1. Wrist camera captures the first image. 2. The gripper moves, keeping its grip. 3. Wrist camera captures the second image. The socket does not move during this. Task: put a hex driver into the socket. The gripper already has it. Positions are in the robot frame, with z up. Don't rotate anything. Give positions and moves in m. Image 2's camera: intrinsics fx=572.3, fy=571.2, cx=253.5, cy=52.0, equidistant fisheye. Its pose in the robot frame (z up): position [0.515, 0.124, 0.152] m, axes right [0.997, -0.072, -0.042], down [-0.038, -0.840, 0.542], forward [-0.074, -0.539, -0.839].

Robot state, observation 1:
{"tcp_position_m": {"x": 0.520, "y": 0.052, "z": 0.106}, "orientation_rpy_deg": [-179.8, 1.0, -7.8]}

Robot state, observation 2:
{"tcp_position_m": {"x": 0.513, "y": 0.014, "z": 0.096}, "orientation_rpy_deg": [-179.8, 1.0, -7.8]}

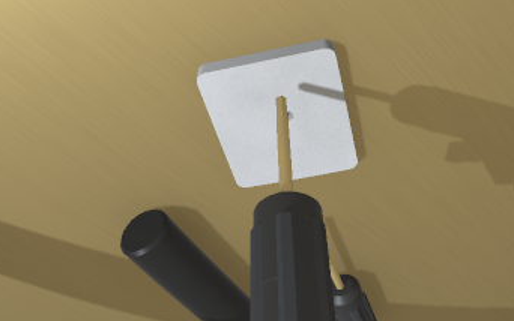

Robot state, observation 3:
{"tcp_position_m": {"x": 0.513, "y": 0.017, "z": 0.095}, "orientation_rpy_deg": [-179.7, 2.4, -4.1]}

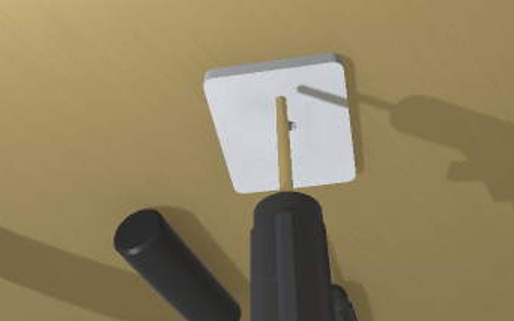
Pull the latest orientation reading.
[-179.7, 2.4, -4.1]

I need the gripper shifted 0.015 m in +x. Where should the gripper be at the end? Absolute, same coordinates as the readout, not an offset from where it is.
{"x": 0.528, "y": 0.017, "z": 0.095}
